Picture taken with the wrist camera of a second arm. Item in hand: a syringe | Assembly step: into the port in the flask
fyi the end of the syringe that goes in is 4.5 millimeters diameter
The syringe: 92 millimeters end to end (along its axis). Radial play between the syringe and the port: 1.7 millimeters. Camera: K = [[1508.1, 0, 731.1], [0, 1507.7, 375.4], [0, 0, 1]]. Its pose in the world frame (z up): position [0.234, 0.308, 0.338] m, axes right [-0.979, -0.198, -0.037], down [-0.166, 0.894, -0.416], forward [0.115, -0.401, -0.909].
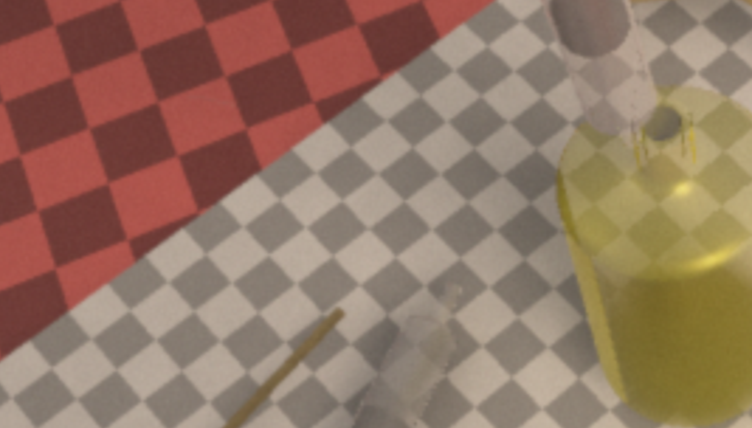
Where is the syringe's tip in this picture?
[632, 139]

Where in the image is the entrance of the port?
[661, 123]

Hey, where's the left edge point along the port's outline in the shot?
[640, 126]

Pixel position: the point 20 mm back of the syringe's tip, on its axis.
[613, 83]

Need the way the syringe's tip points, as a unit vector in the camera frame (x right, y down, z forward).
[0.11, 0.36, 0.93]

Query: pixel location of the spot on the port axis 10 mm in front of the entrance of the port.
[657, 92]

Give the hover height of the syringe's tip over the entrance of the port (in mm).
0.5

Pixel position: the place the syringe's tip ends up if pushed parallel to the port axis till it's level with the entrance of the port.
[632, 140]

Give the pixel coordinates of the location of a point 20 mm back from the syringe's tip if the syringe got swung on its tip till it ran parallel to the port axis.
[621, 76]

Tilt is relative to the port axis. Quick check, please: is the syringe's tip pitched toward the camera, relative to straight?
No

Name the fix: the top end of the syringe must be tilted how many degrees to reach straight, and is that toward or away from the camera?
3 degrees away from the camera

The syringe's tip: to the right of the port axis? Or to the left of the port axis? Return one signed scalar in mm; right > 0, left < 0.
-6.0

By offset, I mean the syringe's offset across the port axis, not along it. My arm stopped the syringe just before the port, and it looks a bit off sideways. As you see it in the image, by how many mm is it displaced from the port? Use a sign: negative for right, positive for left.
+6.0 mm

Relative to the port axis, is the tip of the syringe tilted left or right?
right

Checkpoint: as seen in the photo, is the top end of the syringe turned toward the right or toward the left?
left

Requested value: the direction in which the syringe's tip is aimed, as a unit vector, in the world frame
[-0.06, -0.08, -1.00]

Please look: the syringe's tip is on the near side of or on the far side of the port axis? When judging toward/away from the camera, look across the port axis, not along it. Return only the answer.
near side

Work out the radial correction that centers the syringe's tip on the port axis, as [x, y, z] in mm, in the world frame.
[-4.6, -4.9, 0.0]

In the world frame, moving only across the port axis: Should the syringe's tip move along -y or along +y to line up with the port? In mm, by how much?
4.9 mm -y

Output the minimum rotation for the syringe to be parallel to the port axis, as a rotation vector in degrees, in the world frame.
[4, -3, 0]

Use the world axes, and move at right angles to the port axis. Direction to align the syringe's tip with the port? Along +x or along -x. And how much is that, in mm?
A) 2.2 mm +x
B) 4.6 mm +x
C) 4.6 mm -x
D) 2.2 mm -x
C
